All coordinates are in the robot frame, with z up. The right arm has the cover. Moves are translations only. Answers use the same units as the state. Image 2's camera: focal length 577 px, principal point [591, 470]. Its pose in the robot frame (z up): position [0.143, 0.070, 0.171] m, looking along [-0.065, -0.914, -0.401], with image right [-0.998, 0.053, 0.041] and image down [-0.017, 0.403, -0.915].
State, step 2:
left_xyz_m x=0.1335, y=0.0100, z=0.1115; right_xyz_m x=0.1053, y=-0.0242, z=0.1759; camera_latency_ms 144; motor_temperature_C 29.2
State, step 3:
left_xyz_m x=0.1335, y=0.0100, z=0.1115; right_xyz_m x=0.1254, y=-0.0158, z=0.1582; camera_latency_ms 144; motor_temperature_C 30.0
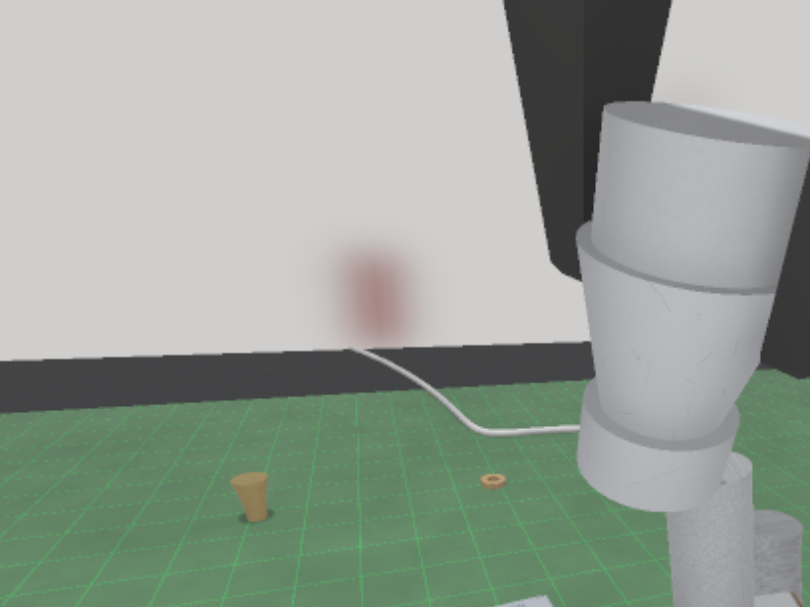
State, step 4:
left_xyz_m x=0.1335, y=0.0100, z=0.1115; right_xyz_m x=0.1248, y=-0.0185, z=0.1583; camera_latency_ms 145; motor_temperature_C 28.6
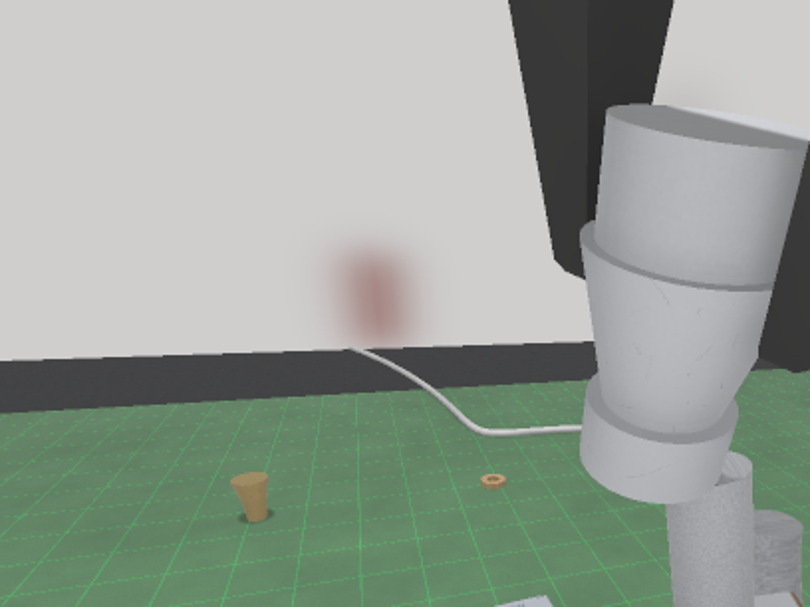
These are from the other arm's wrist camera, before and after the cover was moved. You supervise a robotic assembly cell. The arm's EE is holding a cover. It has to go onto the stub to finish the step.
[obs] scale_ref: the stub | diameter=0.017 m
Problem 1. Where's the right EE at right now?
x=0.1248, y=-0.0185, z=0.1583

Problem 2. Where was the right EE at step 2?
x=0.1053, y=-0.0242, z=0.1759
